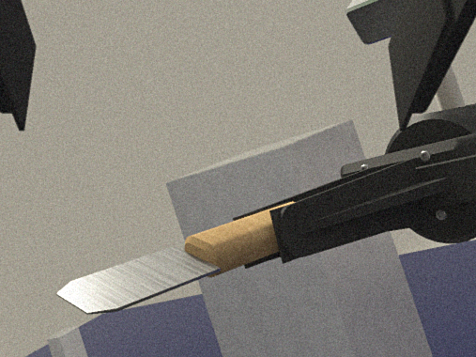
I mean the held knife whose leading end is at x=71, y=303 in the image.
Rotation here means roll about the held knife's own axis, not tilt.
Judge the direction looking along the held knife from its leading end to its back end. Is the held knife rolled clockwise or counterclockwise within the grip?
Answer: Clockwise

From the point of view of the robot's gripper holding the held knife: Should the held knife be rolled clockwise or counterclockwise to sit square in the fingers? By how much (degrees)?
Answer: 25 degrees clockwise

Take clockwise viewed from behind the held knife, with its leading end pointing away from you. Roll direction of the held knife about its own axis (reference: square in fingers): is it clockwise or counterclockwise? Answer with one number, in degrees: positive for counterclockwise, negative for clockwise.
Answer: 25

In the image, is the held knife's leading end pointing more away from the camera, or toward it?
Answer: Toward
